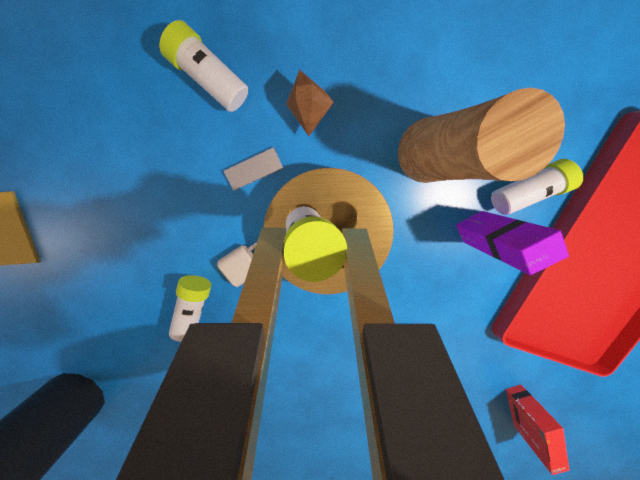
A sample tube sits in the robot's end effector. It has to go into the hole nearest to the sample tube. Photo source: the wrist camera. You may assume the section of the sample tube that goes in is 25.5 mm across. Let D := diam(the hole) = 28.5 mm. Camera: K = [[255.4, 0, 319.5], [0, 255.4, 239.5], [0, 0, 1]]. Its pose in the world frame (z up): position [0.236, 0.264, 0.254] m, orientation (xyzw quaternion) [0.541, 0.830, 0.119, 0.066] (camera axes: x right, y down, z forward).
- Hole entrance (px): (303, 219)
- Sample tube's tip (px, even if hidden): (303, 224)
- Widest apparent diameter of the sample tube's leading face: 32 px
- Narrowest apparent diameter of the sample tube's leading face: 31 px
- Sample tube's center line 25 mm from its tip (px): (307, 233)
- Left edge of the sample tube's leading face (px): (287, 224)
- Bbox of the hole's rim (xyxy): [287, 204, 319, 235]
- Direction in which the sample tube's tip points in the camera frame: [-0.16, -0.27, 0.95]
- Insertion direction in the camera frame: [-0.02, -0.27, 0.96]
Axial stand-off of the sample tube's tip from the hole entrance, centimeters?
Unclear from nearly end-on: probably 2.50 to 4.90 cm. A side view would help.
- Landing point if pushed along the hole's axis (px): (305, 213)
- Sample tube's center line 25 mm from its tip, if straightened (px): (301, 232)
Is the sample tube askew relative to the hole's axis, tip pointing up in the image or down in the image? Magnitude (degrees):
1 deg up
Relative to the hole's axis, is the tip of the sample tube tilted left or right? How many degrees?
8 deg left
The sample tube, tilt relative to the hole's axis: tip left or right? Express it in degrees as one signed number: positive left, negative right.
8
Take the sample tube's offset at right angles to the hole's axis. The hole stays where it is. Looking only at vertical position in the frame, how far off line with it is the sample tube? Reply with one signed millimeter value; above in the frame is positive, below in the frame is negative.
+5.9 mm
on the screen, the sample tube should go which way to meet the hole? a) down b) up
a
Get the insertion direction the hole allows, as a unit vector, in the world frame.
[0.00, 0.00, -1.00]
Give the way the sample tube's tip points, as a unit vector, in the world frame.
[0.05, -0.13, -0.99]
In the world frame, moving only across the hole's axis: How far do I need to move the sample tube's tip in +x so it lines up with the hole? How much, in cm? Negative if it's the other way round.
0.63
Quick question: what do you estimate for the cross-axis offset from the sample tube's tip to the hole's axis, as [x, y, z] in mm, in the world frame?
[6.3, 0.4, 0.0]
